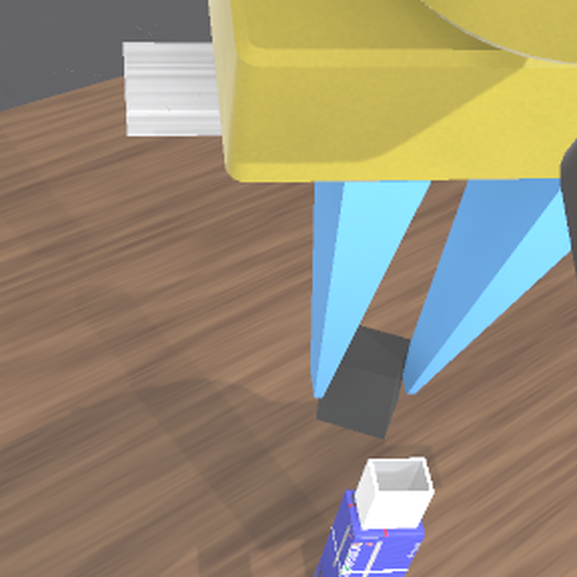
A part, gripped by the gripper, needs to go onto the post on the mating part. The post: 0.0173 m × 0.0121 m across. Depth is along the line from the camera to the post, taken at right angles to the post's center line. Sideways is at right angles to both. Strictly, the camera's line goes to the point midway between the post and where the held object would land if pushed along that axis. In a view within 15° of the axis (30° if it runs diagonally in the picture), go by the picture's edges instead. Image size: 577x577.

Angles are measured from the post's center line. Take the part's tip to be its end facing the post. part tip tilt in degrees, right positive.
6
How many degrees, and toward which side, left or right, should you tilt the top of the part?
6 degrees, right
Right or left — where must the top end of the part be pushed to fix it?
It must be pushed to the right.
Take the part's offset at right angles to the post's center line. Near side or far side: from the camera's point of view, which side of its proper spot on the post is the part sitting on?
Far side
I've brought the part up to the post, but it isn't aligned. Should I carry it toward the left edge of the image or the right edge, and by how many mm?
The right edge, 19 mm
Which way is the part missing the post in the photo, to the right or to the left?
It's missing it to the left.
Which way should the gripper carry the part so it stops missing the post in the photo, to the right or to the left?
It should carry it to the right.
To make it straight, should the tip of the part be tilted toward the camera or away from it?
The tip should be tilted 3° toward the camera.
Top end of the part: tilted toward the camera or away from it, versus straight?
Toward
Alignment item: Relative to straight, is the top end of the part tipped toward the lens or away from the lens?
The top end is tipped 3° toward the lens.
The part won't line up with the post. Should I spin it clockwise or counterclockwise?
Spin it 27° counterclockwise.
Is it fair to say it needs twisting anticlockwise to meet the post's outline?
Yes
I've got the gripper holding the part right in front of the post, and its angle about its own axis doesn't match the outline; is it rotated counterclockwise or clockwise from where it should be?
It's rotated 27° clockwise from where it should be.
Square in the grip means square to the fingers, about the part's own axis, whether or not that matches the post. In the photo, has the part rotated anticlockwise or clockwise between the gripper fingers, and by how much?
It has rotated 27° clockwise between the fingers.
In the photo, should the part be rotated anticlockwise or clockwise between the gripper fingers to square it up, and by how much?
It should be rotated 27° anticlockwise between the fingers.
